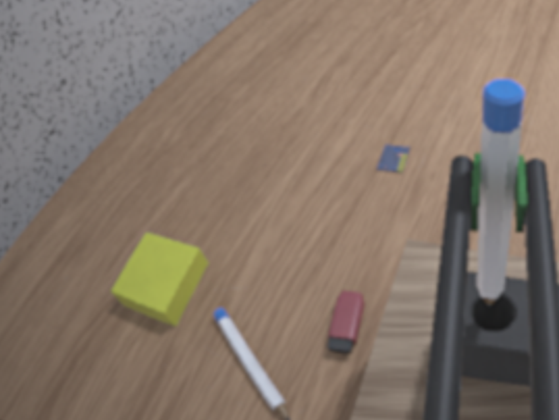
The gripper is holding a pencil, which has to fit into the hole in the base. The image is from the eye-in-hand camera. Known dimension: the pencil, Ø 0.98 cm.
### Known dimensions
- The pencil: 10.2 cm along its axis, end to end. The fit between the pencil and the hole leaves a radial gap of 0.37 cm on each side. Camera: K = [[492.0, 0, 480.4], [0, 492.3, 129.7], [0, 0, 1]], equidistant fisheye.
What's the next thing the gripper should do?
It's lined up and straight, so push it straight in.

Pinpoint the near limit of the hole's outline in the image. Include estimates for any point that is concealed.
(491, 330)

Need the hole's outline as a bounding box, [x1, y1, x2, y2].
[471, 293, 515, 330]

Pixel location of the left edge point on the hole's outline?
(471, 309)

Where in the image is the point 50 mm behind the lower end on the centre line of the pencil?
(494, 227)

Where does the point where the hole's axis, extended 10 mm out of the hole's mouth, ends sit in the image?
(494, 299)

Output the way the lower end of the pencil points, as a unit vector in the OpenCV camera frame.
[-0.02, 0.75, 0.66]

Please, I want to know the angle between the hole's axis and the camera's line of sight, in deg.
28 degrees

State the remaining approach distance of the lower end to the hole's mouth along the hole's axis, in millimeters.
6.0 mm

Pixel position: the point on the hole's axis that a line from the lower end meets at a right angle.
(494, 304)

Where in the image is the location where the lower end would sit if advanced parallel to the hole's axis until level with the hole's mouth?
(488, 311)

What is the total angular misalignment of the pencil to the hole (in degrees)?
1 degree
